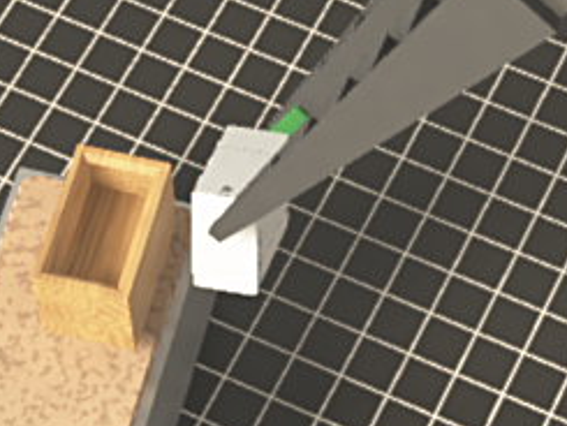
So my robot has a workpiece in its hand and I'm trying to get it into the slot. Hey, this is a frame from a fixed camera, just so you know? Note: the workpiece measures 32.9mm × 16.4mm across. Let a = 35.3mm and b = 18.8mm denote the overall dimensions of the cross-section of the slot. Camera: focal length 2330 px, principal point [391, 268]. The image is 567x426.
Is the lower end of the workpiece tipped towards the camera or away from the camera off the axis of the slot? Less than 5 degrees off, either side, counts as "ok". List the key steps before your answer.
If it were straight, the workpiece would be seen about 29° from end-on
It's seen about 55° from end-on
Its tail end leans 55 - 29 = 26° away from the camera, so its lower end points towards the camera
Answer: Towards

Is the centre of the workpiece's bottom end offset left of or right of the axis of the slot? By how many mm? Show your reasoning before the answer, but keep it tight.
Lower end at [241, 254], slot at [102, 220]
Gap along the axis ≈ 7.8 mm
Pushed straight in, it lands at [242, 268]
Its miss has a component of 134.3 px right
Scale that way ≈ 3.75 px/mm
Offset = 134.3 / 3.75 = 35.8 mm
Answer: Right, 35.8 mm

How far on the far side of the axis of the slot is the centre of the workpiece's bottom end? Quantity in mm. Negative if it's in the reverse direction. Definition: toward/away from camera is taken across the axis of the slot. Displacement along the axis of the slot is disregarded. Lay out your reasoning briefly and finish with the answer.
Lower end at [241, 254], slot at [102, 220]
Gap along the axis ≈ 7.8 mm
Pushed straight in, it lands at [242, 268]
Its miss has a component of 63.2 px towards the camera
Scale that way ≈ 3.26 px/mm
Offset = 63.2 / 3.26 = 19.4 mm
Answer: -19.4

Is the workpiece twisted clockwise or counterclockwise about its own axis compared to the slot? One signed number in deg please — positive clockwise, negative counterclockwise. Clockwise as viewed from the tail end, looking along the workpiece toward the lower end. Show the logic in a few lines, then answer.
Across its lower end, its midline runs from [211, 249] to [271, 259]
Matched to the slot, that would run from [211, 249] to [271, 258]
So it's rolled about 0°
Answer: 0

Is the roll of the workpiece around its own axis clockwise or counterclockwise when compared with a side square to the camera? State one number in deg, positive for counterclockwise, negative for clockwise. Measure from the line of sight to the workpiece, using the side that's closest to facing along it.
-15

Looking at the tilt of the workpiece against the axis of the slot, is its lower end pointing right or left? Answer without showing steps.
Left

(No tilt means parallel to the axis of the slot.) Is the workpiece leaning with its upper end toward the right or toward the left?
Its upper end is leaning toward the right.
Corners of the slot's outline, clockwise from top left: [87, 158], [153, 172], [117, 283], [49, 268]
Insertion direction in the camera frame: [-0.03, 0.48, 0.88]
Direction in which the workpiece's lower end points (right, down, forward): [-0.04, 0.81, 0.58]
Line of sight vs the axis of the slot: 30 degrees
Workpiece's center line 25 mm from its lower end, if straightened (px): [238, 206]
